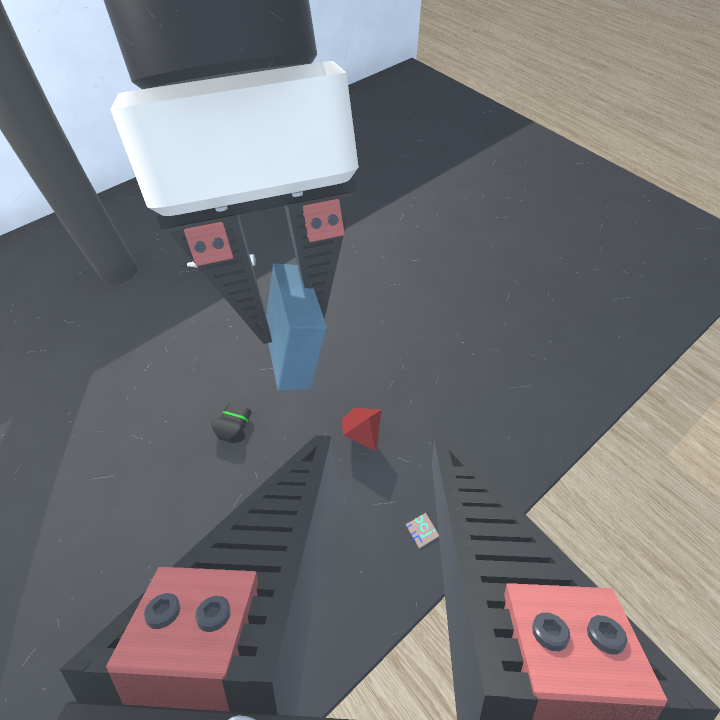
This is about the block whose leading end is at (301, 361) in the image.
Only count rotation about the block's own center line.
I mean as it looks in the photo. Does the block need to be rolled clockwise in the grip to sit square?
No
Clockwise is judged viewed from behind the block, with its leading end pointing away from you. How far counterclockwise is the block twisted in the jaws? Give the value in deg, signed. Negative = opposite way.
+18
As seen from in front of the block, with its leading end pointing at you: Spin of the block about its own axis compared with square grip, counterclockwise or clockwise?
Clockwise
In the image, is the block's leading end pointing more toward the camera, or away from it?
Toward
